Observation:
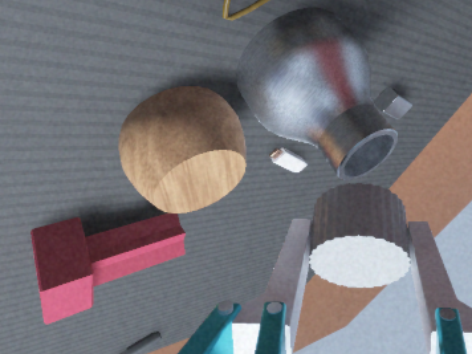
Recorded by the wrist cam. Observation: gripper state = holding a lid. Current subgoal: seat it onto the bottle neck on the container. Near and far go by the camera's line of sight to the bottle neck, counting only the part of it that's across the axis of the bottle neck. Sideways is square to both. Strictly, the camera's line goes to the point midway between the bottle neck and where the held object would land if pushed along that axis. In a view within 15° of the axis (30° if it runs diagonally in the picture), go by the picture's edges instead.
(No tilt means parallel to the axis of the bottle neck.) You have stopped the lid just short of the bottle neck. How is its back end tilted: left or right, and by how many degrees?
Left, 28°
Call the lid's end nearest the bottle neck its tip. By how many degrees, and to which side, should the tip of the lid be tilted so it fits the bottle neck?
28° to the left
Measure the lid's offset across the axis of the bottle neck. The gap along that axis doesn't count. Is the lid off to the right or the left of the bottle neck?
It's off to the left.
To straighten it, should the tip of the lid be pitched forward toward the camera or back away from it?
The tip should be pitched forward toward the camera.
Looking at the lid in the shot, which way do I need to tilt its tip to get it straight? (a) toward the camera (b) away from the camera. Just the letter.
a
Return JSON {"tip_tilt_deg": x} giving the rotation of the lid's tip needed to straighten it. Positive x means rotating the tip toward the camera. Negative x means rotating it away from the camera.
{"tip_tilt_deg": 24}
